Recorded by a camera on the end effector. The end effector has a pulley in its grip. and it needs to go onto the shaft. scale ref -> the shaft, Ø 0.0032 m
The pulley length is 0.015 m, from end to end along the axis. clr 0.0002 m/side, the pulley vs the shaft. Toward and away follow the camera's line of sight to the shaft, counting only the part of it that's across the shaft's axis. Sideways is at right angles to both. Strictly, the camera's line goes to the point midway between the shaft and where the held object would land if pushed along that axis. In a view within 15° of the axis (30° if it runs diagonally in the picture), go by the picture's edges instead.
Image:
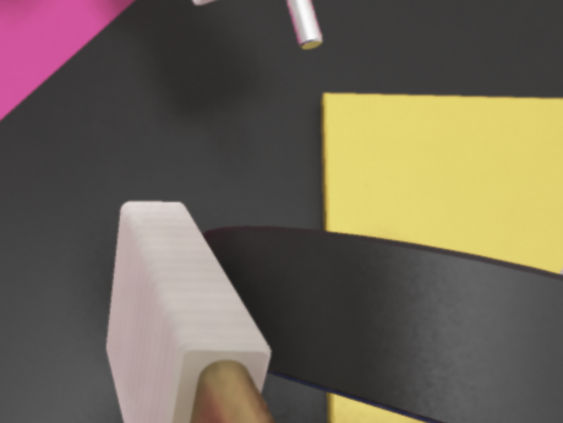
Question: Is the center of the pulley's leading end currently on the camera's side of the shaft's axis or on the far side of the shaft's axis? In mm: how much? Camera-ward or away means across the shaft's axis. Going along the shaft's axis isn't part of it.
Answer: Camera's side, 2.4 mm

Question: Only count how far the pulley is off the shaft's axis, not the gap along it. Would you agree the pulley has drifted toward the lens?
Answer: Yes

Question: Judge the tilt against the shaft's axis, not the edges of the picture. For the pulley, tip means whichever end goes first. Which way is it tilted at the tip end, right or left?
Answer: right

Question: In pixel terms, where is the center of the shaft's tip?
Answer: [311, 45]

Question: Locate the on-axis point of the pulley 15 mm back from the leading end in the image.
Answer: [386, 407]

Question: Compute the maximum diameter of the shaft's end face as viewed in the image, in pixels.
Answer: 24 px

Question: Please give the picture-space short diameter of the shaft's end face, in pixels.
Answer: 8 px

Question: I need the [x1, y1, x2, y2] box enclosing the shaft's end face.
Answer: [299, 40, 323, 49]

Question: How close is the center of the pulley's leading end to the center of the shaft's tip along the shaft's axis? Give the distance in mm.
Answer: 36.1 mm

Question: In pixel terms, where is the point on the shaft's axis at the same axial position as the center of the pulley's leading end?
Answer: [381, 288]

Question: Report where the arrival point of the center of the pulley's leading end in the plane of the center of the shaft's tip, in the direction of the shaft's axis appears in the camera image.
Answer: [325, 34]

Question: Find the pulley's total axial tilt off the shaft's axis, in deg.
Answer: 21.7 degrees
